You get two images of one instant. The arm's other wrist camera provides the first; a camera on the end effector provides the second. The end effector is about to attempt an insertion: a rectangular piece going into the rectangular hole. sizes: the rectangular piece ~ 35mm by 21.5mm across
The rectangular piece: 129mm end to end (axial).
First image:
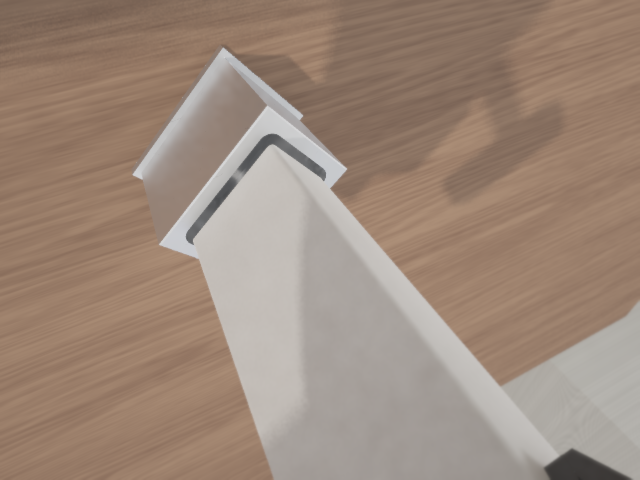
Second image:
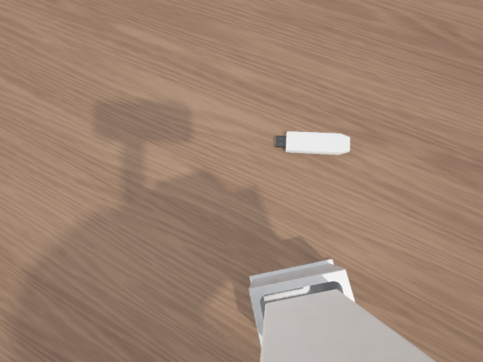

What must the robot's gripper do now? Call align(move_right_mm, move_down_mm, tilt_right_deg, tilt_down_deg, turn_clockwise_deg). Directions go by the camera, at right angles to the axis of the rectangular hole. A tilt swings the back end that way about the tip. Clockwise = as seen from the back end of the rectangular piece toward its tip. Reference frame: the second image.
align(-0.2, -1.0, 0, 0, 0)
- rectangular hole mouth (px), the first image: (258, 205)
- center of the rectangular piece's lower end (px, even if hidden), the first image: (257, 207)
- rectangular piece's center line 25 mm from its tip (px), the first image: (291, 266)
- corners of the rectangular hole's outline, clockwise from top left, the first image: (269, 128), (330, 173), (249, 266), (180, 240)
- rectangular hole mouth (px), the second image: (306, 316)
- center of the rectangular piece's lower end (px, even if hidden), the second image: (307, 320)
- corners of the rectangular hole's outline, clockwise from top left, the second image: (258, 296), (339, 279), (357, 339), (271, 354)
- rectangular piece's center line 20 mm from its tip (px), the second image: (313, 333)
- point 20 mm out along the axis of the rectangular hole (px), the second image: (311, 329)
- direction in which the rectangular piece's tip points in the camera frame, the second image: [0.13, 0.22, 0.97]
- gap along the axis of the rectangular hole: 1.7 mm
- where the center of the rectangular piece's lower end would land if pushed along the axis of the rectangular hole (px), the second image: (306, 319)
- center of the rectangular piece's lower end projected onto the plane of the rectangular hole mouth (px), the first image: (255, 204)

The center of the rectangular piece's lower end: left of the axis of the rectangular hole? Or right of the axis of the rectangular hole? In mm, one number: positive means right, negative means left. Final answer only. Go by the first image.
-0.5

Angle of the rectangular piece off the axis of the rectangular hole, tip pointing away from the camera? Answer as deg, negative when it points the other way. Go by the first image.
0
